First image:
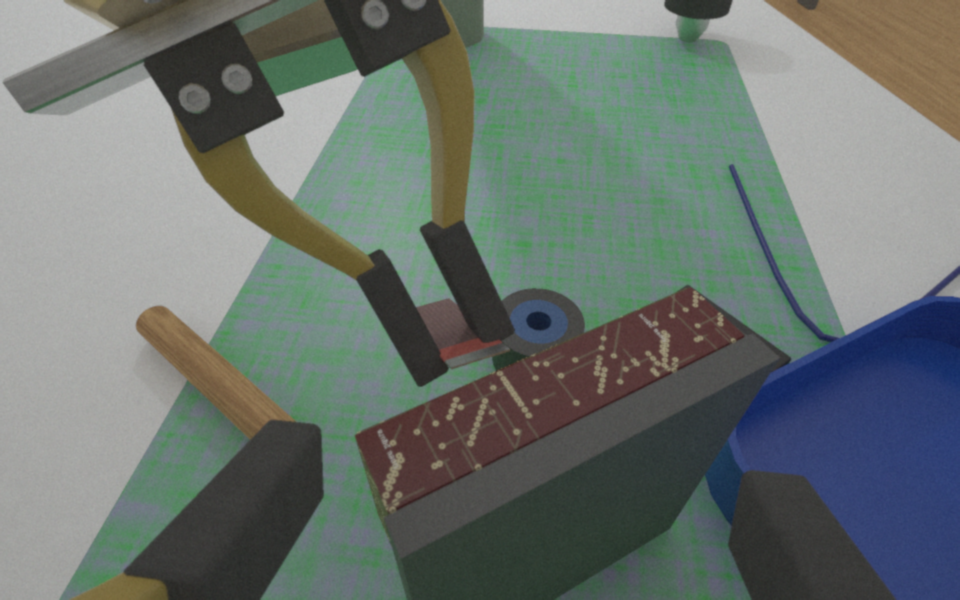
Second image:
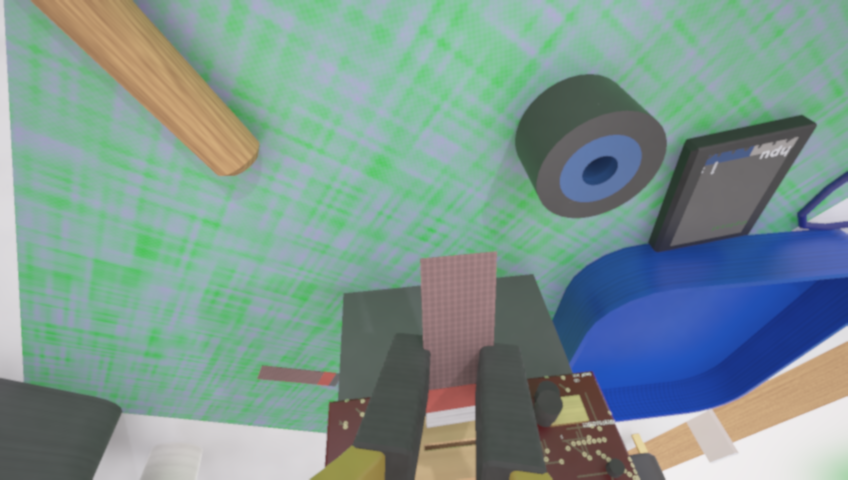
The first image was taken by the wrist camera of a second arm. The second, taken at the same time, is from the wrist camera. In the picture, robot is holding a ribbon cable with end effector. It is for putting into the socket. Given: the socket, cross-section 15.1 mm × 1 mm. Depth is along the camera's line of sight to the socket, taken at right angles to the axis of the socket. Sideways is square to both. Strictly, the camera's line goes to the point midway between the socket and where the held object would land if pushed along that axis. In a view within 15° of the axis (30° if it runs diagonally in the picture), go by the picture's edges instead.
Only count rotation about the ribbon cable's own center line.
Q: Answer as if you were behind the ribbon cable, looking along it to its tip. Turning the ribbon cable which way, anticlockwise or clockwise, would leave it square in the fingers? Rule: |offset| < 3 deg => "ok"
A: Clockwise
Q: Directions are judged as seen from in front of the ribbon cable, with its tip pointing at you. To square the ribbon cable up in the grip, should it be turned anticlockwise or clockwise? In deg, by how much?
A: Anticlockwise, 17 deg
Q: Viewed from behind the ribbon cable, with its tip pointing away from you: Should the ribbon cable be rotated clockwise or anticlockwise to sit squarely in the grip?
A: Clockwise
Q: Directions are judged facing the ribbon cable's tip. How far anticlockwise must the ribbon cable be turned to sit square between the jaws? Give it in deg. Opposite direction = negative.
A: +17
